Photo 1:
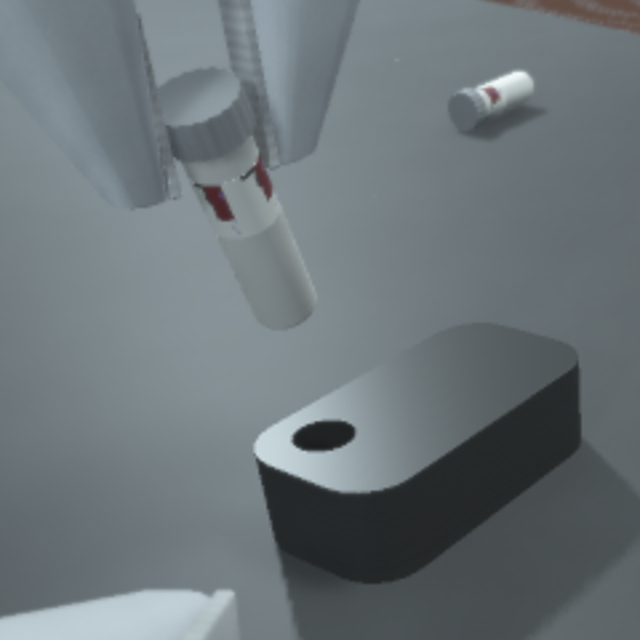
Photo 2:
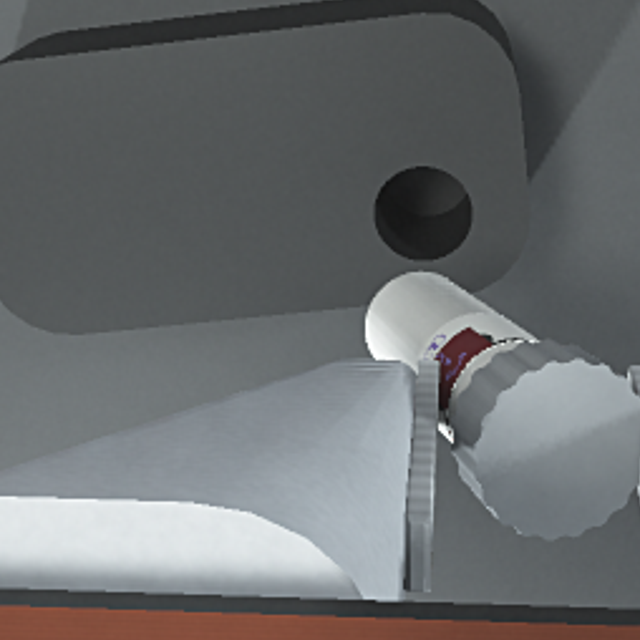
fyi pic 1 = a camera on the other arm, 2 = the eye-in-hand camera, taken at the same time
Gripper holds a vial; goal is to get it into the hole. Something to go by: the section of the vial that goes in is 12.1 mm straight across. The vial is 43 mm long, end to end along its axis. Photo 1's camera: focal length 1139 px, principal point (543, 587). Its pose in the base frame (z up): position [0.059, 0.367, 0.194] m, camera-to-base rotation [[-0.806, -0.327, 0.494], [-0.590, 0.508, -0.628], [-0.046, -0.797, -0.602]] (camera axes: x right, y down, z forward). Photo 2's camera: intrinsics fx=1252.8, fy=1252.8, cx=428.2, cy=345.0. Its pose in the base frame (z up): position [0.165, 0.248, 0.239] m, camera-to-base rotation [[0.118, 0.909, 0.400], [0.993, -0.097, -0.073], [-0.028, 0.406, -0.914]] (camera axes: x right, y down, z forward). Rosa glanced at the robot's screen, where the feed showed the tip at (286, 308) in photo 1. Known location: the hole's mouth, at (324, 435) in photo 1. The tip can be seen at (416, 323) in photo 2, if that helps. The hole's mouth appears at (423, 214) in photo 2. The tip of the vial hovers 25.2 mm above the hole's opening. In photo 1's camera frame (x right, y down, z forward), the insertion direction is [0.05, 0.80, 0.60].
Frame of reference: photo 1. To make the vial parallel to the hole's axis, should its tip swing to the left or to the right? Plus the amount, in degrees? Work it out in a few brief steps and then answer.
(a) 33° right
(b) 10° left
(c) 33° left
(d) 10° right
Tip at (286, 308)
30 mm back along its center line: (226, 170)
If it were straight, that would be at (254, 141)
The difference has a component of 32.6 px to the left
At about 6.12 px/mm, that's 32.6 / 6.12 = 5.3 mm
Its rear end leans asin(5.3 / 30) = 10° that way, so its tip points to the right
So: b
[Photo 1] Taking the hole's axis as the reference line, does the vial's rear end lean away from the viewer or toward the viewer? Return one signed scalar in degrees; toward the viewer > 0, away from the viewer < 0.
+17
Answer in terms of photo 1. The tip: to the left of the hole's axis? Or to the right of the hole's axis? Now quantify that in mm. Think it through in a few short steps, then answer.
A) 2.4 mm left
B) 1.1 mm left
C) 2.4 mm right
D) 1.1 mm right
Tip at (286, 308), hole at (324, 435)
Gap along the axis ≈ 25.2 mm
Pushed straight in, it lands at (310, 428)
Its miss has a component of 12.4 px to the left
Scale that way ≈ 5.13 px/mm
Offset = 12.4 / 5.13 = 2.4 mm
So: A
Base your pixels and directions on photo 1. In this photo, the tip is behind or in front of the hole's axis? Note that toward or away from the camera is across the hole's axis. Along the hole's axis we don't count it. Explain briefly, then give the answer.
Photo 1: tip at (286, 308), hole at (324, 435)
Photo 2: tip at (416, 323), hole at (423, 214)
Let g be the gap along the axis, d the offset away from photo 1's camera, and s the offset to the right in photo 1
s ≈ -2.4 mm
In photo 1 it looks 24.0 mm out along the axis: 0.88 g + 0.47 d = 24.0
In photo 2 it looks 12.1 mm out along the axis: 0.31 g + 0.85 d - 0.43 s = 12.1
Solving: g = 25.2 mm, d = 3.8 mm
So: behind
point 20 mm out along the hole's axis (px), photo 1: (306, 341)
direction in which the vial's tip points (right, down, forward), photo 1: [0.14, 0.55, 0.82]
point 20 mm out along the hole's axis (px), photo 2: (417, 269)
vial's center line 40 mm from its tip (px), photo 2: (548, 437)
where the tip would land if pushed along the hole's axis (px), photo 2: (423, 247)
